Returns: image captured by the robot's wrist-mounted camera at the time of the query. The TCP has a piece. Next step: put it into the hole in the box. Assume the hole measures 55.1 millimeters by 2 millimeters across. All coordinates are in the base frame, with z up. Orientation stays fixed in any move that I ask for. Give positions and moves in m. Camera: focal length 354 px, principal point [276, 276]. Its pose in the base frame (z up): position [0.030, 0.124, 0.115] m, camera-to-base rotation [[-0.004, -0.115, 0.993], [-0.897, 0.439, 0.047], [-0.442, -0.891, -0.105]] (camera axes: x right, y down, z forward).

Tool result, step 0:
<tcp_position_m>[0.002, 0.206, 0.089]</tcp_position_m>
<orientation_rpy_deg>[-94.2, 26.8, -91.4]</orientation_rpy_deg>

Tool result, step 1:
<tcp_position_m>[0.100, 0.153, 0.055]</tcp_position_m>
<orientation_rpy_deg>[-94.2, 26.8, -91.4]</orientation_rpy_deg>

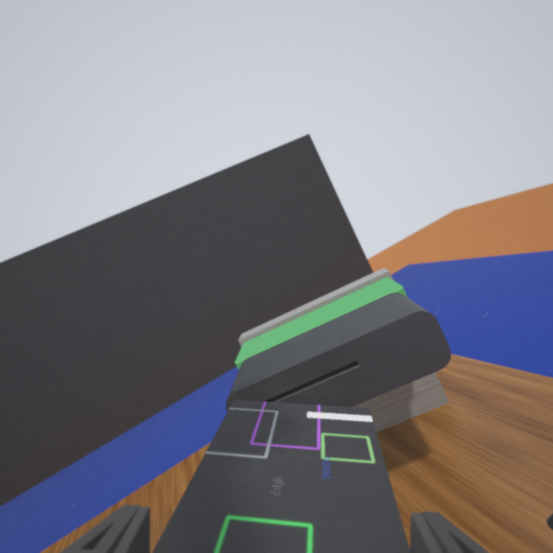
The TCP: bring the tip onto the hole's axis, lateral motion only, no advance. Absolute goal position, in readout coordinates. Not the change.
[0.100, 0.153, 0.055]

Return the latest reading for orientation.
[-94.2, 26.8, -91.4]
